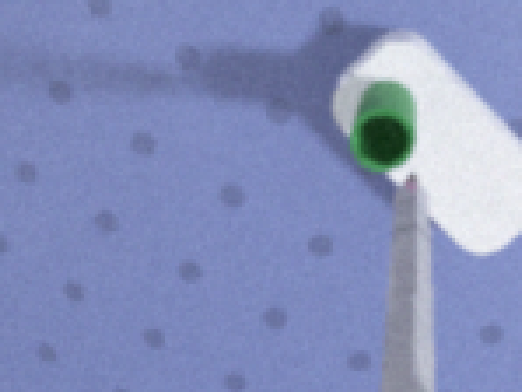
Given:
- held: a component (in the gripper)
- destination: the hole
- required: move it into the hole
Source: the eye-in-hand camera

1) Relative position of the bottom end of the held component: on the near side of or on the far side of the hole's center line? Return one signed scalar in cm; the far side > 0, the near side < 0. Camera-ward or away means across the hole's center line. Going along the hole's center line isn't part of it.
+0.48
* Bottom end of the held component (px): (412,171)
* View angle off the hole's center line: 18°
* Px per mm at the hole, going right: 3.7
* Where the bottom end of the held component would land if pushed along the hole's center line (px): (412,159)
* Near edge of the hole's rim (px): (384,115)

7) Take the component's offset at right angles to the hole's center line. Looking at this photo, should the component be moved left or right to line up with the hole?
It should be moved left.

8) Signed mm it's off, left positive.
-8.5 mm
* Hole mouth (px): (382,140)
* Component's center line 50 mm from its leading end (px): (410,256)
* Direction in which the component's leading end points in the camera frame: [0.01, -0.23, 0.97]
